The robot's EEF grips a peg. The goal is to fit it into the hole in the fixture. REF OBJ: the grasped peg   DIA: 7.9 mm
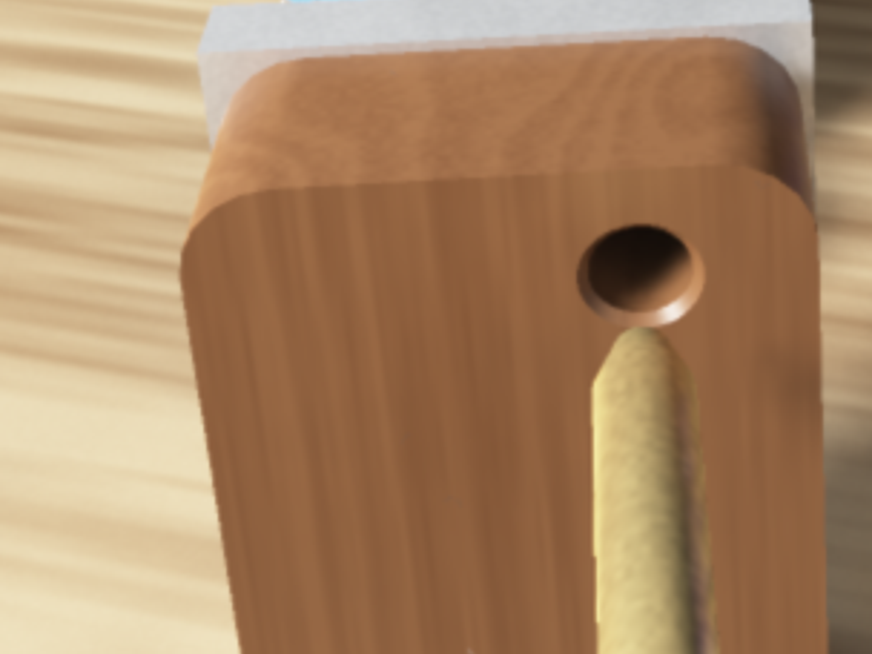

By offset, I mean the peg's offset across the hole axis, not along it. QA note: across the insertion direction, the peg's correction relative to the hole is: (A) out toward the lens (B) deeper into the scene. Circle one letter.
A

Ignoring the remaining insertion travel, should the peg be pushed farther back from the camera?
No.

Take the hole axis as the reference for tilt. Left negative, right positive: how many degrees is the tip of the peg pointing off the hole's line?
-2°

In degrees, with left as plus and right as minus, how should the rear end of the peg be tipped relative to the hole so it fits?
+2°
